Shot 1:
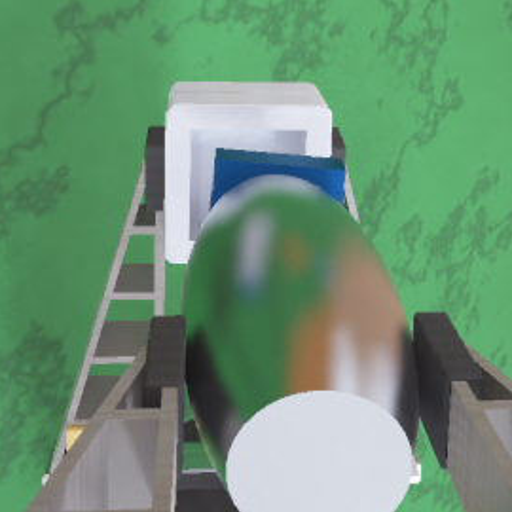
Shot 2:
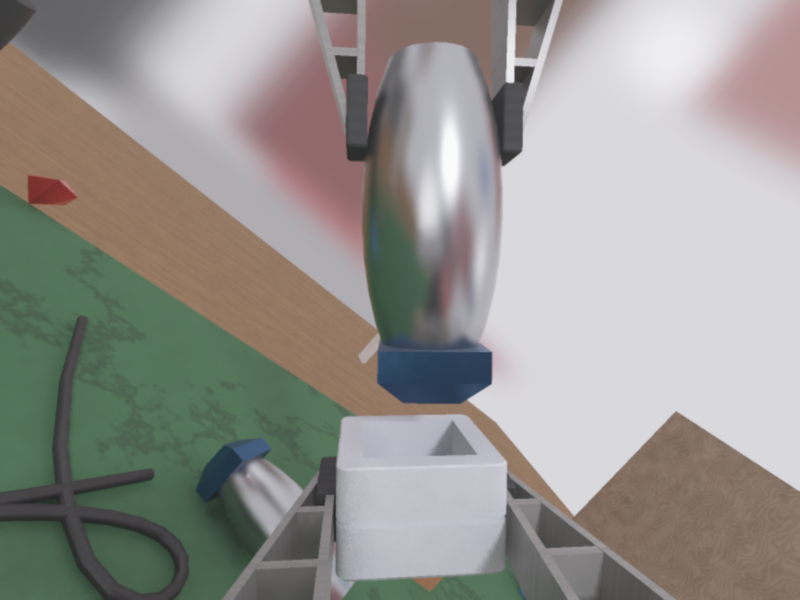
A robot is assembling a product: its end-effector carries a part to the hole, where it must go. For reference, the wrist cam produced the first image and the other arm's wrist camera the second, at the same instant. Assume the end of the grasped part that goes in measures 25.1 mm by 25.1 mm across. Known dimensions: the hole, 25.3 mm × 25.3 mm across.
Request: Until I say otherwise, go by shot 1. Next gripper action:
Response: Twist the part 5 deg anticlockwise, as seen from its back end. Shift the part 0.0039 m to the left and 0.0008 m toward the viewer. Then guide it straight in.
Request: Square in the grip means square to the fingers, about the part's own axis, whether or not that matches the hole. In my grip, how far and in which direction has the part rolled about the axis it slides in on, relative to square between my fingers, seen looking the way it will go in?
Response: 5° clockwise
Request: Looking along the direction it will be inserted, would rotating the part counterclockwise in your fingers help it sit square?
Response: Yes
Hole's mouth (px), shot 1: [247, 185]
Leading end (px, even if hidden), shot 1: [269, 201]
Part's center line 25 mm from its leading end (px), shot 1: [279, 254]
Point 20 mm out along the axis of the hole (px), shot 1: [253, 219]
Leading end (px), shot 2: [429, 396]
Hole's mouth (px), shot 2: [413, 436]
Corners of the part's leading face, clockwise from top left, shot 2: [402, 389], [452, 389], [460, 403], [403, 403]
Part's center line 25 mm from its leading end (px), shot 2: [430, 294]
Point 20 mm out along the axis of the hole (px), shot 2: [414, 355]
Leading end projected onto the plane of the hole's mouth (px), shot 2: [429, 436]
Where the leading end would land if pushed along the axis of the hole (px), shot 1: [265, 185]
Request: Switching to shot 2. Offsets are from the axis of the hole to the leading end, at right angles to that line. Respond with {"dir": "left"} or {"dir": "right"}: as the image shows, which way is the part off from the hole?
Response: {"dir": "right"}
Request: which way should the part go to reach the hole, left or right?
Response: left
